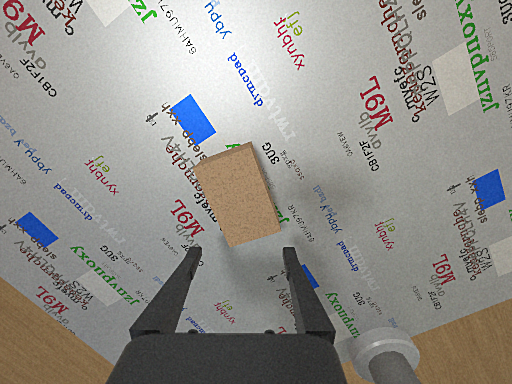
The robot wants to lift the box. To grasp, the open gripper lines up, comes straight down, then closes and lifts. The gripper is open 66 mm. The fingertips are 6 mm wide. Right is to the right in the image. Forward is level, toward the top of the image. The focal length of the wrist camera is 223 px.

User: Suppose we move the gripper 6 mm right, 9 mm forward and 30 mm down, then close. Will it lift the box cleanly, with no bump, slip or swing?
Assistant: No.

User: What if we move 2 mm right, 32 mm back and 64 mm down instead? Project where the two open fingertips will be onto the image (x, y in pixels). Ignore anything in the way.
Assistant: (218, 240) and (276, 241)

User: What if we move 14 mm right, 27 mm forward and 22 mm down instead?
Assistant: (221, 209) and (297, 210)

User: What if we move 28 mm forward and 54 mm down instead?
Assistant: (211, 194) and (277, 195)
